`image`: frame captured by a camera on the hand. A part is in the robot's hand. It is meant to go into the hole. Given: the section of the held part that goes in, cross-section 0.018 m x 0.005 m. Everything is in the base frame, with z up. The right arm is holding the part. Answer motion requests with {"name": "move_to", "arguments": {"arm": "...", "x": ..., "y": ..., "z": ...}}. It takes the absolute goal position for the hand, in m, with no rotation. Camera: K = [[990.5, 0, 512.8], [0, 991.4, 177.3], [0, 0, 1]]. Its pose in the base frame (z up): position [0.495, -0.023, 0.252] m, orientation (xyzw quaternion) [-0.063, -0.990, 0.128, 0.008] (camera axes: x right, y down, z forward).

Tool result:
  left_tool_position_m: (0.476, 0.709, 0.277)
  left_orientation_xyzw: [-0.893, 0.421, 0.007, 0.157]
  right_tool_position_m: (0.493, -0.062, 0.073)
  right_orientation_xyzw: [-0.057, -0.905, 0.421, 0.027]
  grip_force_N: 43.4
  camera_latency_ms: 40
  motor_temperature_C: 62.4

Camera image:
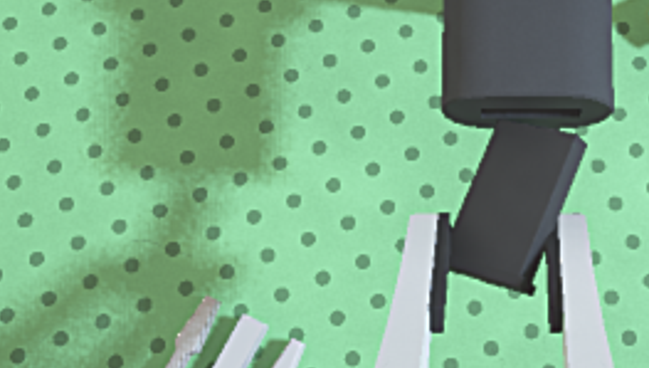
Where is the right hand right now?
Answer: (0.493, -0.062, 0.073)
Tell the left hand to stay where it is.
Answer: {"name": "move_to", "arguments": {"arm": "left", "x": 0.476, "y": 0.709, "z": 0.277}}
